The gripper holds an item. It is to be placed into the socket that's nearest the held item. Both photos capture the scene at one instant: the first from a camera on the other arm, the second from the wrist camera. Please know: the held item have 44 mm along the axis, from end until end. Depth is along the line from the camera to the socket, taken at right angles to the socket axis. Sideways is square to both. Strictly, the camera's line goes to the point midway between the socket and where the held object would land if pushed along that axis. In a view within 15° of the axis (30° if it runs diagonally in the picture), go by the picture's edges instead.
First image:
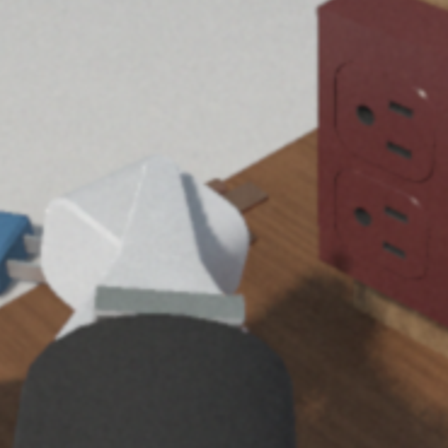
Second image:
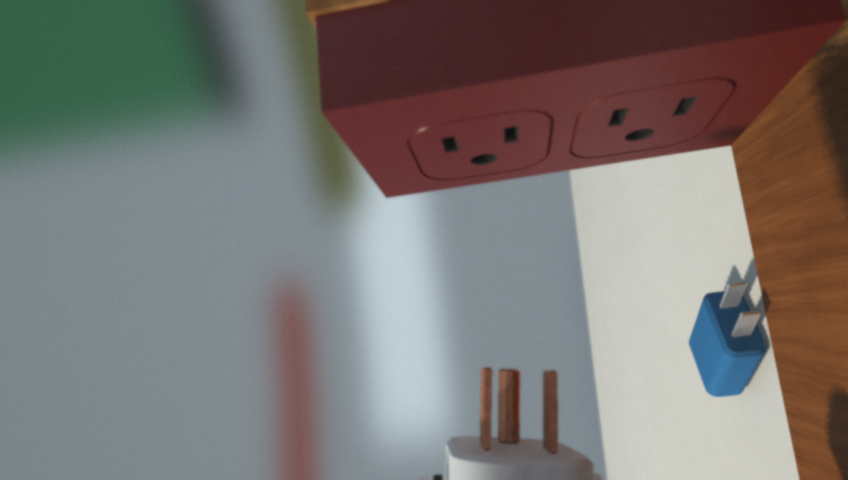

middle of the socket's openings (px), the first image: (383, 123)
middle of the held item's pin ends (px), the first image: (238, 199)
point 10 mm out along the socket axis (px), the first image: (359, 140)
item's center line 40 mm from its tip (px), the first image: (109, 268)
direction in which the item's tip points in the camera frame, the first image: [0.60, -0.33, 0.73]
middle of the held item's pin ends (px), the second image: (513, 368)
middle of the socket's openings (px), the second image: (482, 149)
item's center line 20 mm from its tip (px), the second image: (513, 470)
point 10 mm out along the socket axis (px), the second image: (488, 193)
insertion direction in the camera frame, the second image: [-0.10, -0.96, 0.25]
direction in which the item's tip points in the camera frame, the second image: [0.04, -0.97, 0.22]
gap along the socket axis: 46.4 mm
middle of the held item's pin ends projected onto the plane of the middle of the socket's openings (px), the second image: (485, 162)
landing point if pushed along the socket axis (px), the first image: (358, 112)
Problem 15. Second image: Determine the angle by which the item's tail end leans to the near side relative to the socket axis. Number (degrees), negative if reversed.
0
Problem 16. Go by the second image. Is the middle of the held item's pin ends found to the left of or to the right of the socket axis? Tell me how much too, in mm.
right, 0.3 mm
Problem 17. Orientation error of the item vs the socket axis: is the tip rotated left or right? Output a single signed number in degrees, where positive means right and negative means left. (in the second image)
8
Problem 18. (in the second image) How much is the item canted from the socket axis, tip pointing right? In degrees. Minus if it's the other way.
8
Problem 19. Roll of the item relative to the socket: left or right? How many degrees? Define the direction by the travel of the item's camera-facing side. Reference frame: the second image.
right, 10°
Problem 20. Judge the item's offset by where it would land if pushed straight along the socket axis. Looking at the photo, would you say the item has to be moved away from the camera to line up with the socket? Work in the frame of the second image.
No
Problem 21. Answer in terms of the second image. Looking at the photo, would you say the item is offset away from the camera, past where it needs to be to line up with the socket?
Yes
